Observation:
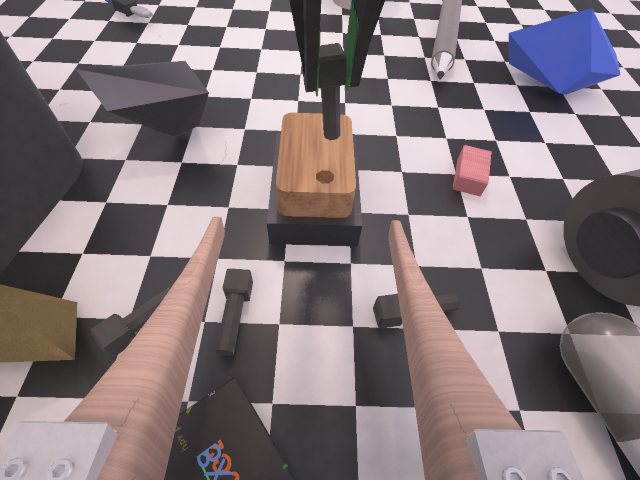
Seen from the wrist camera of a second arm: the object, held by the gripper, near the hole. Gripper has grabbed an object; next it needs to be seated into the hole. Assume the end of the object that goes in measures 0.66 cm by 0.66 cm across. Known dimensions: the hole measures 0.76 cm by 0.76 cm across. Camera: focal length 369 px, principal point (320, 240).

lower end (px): (332, 134)
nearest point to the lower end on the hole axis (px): (327, 151)
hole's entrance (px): (325, 176)
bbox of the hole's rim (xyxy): [316, 170, 334, 183]

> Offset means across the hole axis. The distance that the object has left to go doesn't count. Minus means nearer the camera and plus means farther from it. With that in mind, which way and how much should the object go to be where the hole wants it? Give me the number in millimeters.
-10.1 mm

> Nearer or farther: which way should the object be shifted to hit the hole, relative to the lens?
Nearer
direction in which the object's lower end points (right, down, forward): [0.06, 0.59, 0.80]

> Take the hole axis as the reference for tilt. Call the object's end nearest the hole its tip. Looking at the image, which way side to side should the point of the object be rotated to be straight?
Left
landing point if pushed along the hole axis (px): (329, 160)
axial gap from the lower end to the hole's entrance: 14.0 mm
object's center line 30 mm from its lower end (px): (329, 62)
